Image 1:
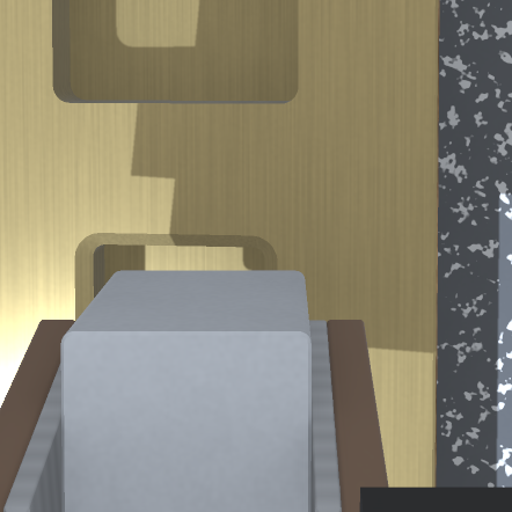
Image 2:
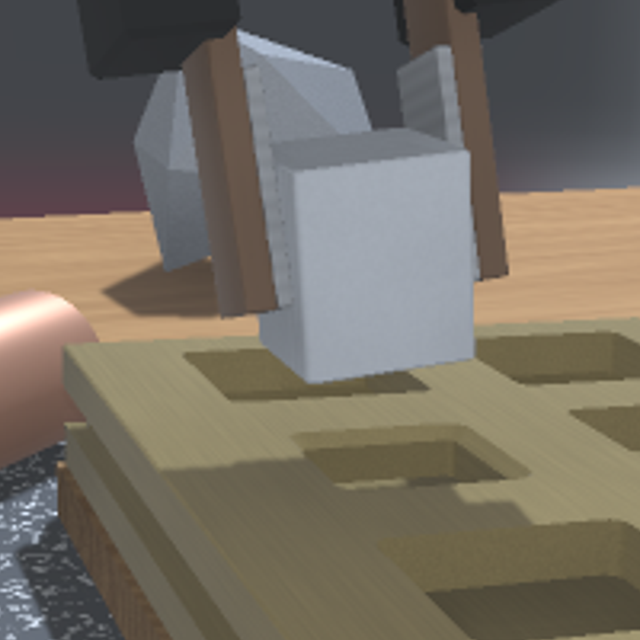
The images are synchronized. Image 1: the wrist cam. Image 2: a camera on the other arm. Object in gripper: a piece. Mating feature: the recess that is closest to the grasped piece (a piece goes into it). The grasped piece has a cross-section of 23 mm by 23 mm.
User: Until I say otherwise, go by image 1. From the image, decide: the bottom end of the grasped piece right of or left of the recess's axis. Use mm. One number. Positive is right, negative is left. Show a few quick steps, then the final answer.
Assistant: Leading end at (208, 365), recess at (175, 336)
Gap along the axis ≈ 15.3 mm
Pushed straight in, it lands at (228, 329)
Its miss has a component of 53.1 px right
Scale that way ≈ 7.28 px/mm
Offset = 53.1 / 7.28 = 7.3 mm
So: 7.3
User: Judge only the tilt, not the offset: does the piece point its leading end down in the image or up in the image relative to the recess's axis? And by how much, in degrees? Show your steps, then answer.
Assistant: Leading end at (208, 365)
20 mm back along its center line: (192, 429)
If it were straight, that would be at (172, 431)
The difference has a component of 2.6 px up in the image
At about 9.96 px/mm, that's 2.6 / 9.96 = 0.3 mm
Its tail end leans asin(0.3 / 20) = 1° that way, so its leading end points down in the image
So: Down, 1°
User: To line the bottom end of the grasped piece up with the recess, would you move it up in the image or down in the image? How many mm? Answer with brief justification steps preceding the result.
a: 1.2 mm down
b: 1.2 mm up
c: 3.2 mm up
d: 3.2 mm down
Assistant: Leading end at (208, 365), recess at (175, 336)
Gap along the axis ≈ 15.3 mm
Pushed straight in, it lands at (228, 329)
Its miss has a component of 8.7 px up in the image
Scale that way ≈ 7.28 px/mm
Offset = 8.7 / 7.28 = 1.2 mm
So: a
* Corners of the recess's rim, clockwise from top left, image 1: (88, 247), (262, 250), (263, 426), (90, 419)
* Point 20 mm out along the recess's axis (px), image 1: (139, 387)
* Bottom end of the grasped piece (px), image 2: (364, 350)
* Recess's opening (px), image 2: (407, 454)
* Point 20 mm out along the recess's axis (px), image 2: (413, 311)
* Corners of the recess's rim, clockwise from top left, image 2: (299, 436), (454, 426), (521, 474), (353, 486)
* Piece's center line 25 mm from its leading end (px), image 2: (354, 159)
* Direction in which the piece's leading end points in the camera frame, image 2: [0.06, 0.90, 0.42]
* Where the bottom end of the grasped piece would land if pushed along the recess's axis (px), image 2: (360, 460)
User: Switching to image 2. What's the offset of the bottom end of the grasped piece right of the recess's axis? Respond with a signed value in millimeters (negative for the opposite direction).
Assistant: -6.4
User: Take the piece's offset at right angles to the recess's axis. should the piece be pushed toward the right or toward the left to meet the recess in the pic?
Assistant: toward the right
